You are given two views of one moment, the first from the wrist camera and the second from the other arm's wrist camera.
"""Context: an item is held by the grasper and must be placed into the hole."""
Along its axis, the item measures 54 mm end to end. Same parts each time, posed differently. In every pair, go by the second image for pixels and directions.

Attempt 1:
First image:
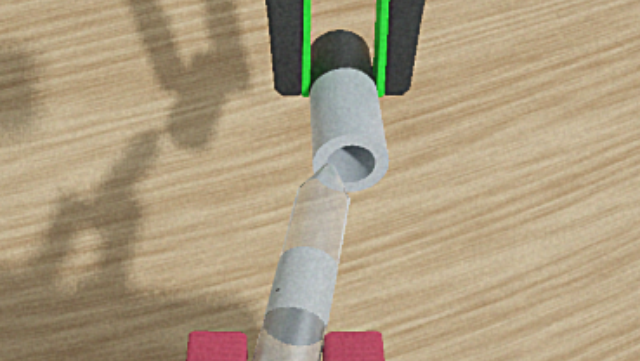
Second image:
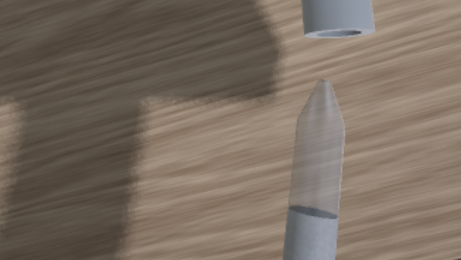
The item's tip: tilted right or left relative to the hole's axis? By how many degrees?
Right, 10 deg
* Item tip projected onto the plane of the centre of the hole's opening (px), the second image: (320, 29)
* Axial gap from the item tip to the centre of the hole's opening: 11.3 mm

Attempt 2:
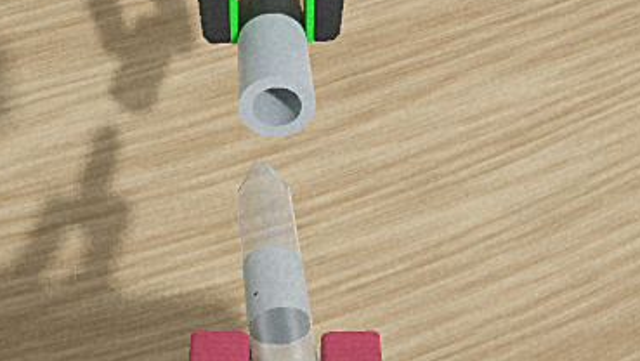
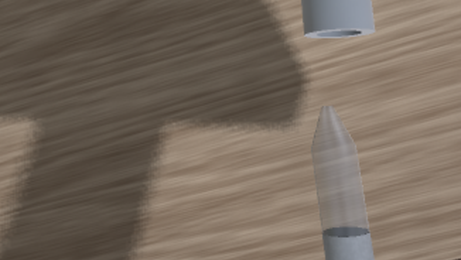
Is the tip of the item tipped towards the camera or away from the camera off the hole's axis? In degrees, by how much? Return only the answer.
Away, 1 deg
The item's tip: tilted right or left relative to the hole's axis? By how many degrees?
Left, 3 deg
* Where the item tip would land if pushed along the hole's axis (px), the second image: (320, 35)
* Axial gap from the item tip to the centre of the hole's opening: 16.7 mm

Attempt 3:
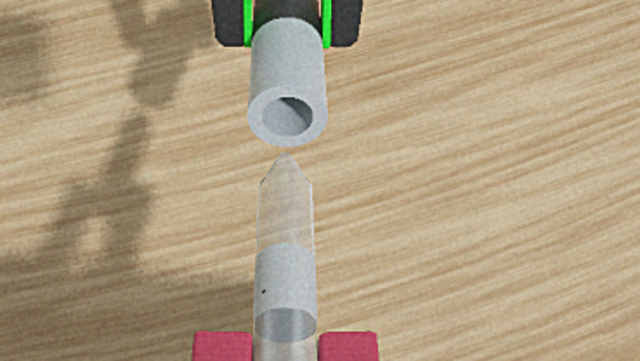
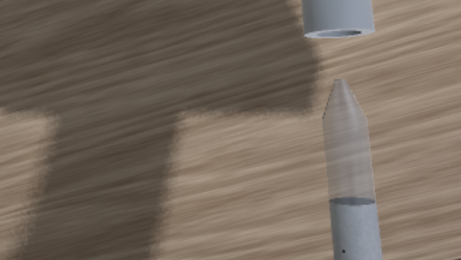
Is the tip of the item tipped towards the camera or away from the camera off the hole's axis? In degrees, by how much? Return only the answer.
0 deg
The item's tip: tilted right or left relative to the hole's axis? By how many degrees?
0 deg
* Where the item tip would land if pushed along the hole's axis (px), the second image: (335, 34)
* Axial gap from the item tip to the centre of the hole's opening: 10.7 mm

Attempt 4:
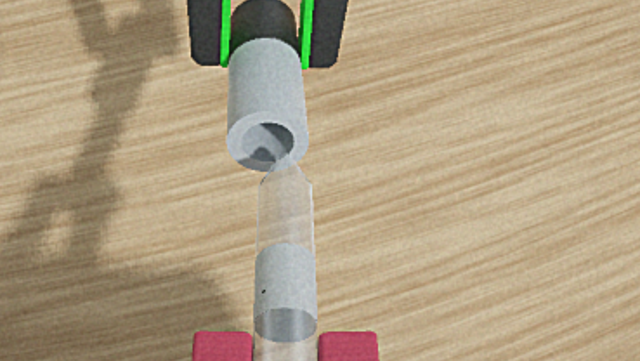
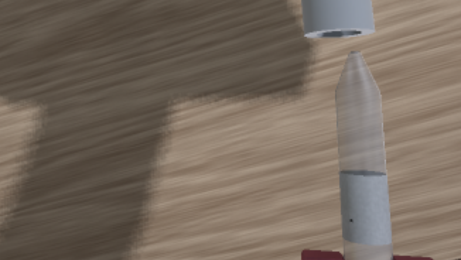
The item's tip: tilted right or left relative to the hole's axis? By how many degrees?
Right, 2 deg
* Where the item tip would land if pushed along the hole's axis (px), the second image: (352, 33)
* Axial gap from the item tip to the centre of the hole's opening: 4.6 mm

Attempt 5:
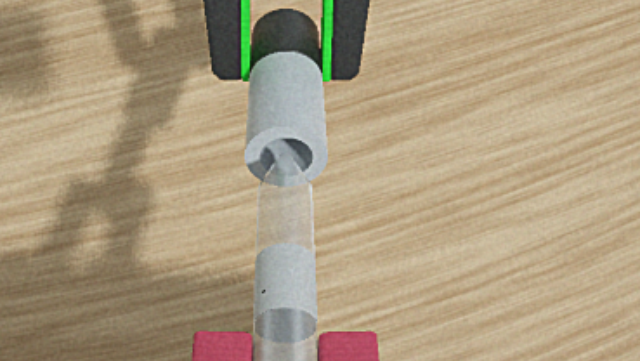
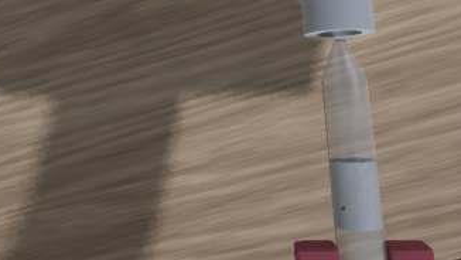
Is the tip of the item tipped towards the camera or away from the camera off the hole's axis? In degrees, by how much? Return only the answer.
0 deg
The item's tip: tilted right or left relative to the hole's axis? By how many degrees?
0 deg
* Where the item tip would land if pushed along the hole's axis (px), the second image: (339, 32)
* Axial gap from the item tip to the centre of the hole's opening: 1.7 mm

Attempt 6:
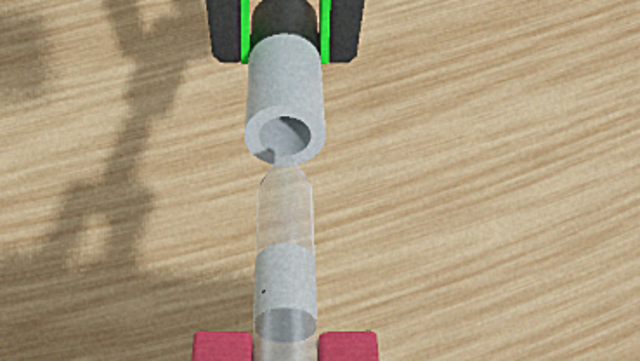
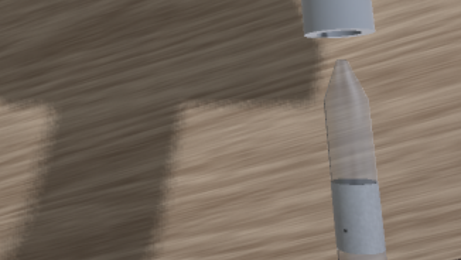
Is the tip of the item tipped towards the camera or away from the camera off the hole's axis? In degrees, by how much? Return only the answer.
0 deg
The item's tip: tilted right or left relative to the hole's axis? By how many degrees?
0 deg
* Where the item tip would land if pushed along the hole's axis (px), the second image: (339, 33)
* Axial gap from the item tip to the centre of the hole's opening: 6.3 mm
